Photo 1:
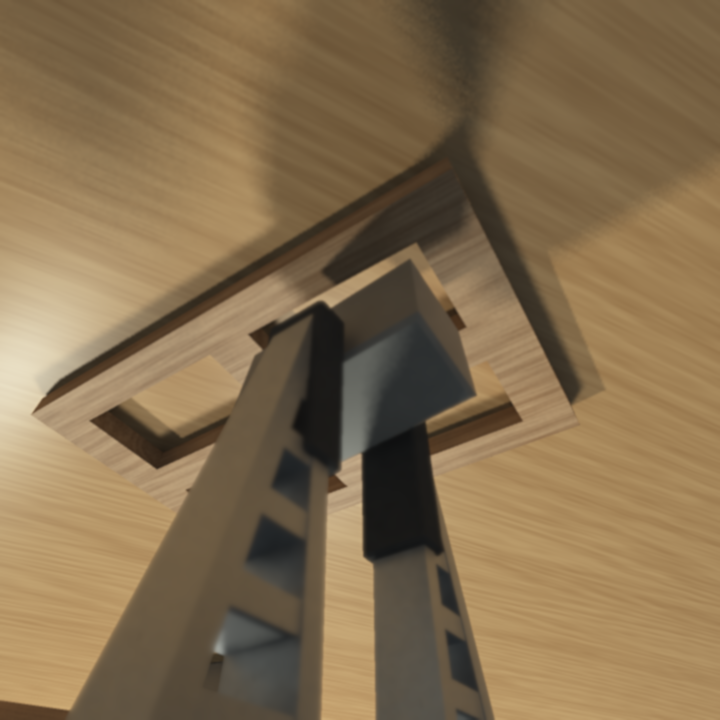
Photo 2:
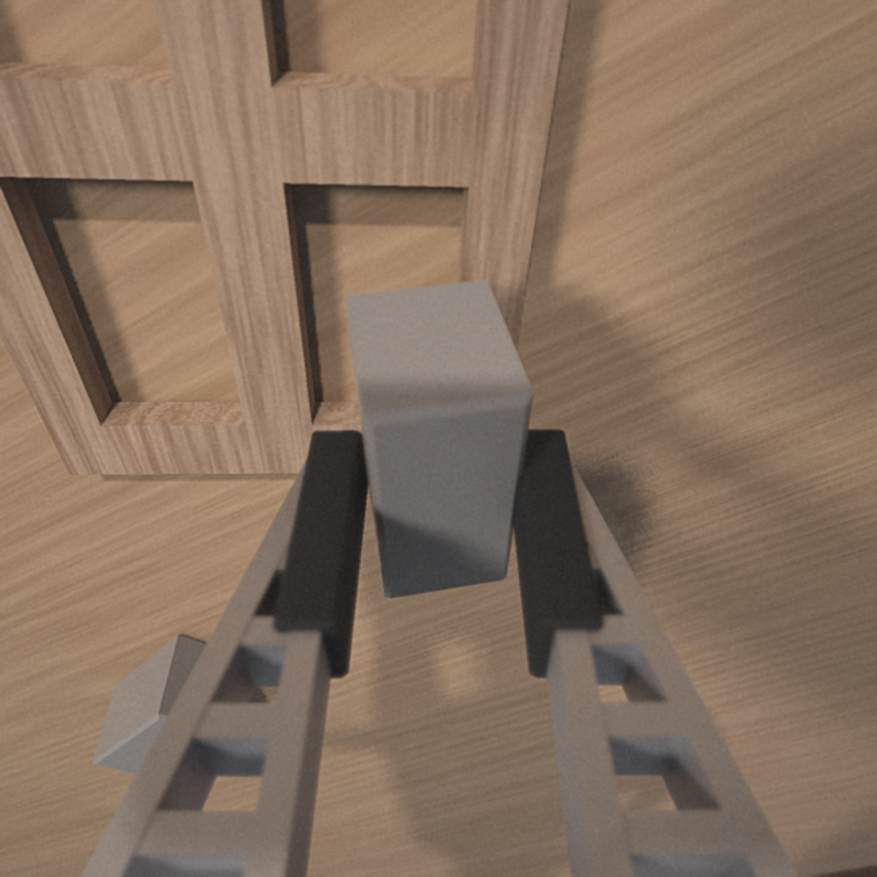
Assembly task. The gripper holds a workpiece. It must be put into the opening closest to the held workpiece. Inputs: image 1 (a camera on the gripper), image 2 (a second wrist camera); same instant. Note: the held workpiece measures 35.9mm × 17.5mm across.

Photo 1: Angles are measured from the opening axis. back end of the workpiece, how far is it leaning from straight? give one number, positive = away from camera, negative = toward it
-8°
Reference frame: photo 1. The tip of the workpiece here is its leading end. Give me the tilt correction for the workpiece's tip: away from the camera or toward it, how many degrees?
Toward the camera, 8°
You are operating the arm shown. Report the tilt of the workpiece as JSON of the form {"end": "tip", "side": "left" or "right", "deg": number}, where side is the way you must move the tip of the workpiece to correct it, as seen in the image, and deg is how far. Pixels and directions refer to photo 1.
{"end": "tip", "side": "left", "deg": 2}
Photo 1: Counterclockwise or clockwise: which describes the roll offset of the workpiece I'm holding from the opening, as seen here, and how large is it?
Counterclockwise, 3°.
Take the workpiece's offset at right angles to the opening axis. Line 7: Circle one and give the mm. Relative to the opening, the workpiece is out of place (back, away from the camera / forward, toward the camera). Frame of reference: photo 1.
Forward, toward the camera, 7 mm
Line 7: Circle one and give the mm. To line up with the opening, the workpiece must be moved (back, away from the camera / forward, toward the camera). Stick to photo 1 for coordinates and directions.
Back, away from the camera, 7 mm
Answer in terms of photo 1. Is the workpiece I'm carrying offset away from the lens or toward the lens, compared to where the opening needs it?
It's offset toward the lens.
